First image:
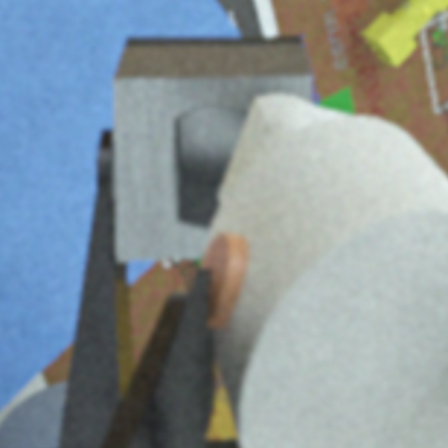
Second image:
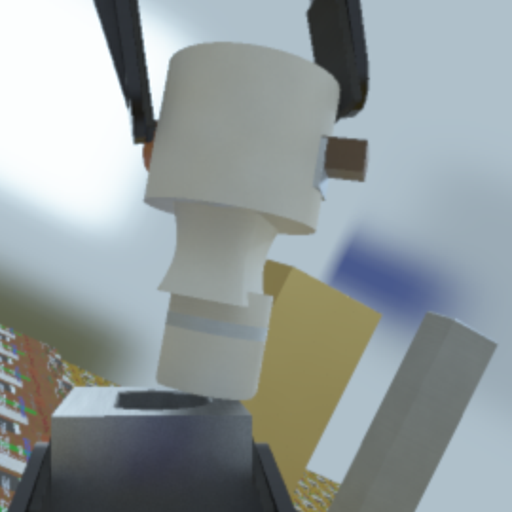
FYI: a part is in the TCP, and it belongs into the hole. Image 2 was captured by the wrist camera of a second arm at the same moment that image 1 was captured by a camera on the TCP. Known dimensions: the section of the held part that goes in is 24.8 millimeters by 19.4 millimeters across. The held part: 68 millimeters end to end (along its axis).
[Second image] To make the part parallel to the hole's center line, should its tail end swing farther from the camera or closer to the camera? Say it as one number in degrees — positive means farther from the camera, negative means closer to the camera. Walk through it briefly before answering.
If it were straight, the part would be seen about 82° from end-on
It's seen about 81° from end-on
Its tail end leans 82 - 81 = 1° closer to the camera, so its leading end points farther from the camera
Answer: 1
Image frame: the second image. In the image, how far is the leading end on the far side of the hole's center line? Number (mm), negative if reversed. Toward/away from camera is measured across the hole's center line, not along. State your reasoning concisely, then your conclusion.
The second image: leading end at [199, 385], hole at [151, 399]
The first image: leading end at [269, 153], hole at [214, 169]
Let g be the gap along the axis, d the offset away from the second image's camera, and s the offset to the right in the second image
s ≈ 10.4 mm
In the second image it looks 2.8 mm out along the axis: 0.99 g + 0.16 d - 0.01 s = 2.8
In the first image it looks -2.9 mm out along the axis: 0.4 g - 0.91 d + 0.01 s = -2.9
Solving: g = 2.2 mm, d = 4.3 mm
Answer: 4.3
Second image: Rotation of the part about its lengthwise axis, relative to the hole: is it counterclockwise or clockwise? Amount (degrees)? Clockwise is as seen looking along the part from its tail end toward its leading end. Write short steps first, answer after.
Across its leading end, its midline runs from [160, 376] to [240, 395]
Matched to the hole, that would run from [158, 378] to [240, 393]
So it's rolled about 19° clockwise
Answer: clockwise, 19°
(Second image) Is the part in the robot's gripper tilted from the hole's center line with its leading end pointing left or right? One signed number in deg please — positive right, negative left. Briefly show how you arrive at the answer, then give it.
Leading end at [199, 385]
50 mm back along its center line: [239, 163]
If it were straight, that would be at [198, 160]
The difference has a component of 40.6 px right
At about 4.49 px/mm, that's 40.6 / 4.49 = 9.0 mm
Its tail end leans asin(9.0 / 50) = 10° that way, so its leading end points left
Answer: -10
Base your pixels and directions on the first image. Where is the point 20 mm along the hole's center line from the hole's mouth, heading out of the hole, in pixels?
[212, 217]
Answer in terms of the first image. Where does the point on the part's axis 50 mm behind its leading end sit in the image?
[347, 295]
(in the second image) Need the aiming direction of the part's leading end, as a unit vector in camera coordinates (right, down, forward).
[-0.18, 0.98, -0.04]
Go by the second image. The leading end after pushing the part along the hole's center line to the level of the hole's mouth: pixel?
[199, 396]
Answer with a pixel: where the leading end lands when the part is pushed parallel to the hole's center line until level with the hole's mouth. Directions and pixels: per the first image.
[269, 148]
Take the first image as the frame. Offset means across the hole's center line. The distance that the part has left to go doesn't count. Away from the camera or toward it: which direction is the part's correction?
Away from the camera.
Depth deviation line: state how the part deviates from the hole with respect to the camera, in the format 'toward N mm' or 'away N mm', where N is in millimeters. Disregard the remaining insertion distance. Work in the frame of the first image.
toward 3.5 mm
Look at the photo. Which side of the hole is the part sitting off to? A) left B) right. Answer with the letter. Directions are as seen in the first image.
B
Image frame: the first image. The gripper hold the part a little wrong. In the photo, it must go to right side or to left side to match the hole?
Left side
